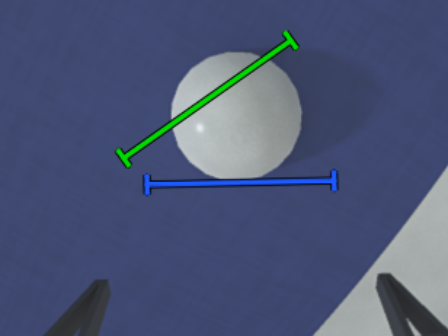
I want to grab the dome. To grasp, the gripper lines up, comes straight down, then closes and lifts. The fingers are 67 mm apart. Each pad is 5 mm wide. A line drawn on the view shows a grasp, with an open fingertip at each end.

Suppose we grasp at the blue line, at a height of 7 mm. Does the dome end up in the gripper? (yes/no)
no
